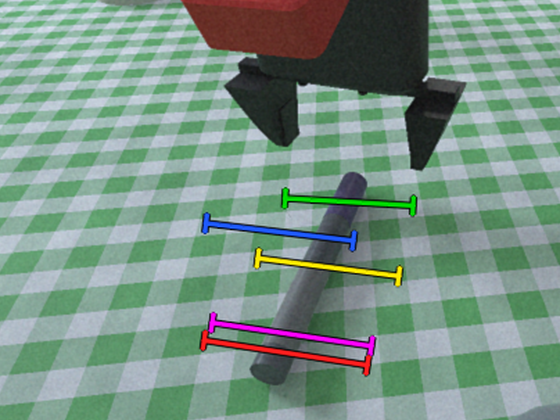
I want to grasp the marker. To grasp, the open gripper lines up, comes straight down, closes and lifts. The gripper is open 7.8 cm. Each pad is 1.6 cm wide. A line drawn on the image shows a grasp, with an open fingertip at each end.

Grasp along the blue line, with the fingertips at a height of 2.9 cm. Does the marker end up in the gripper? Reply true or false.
false
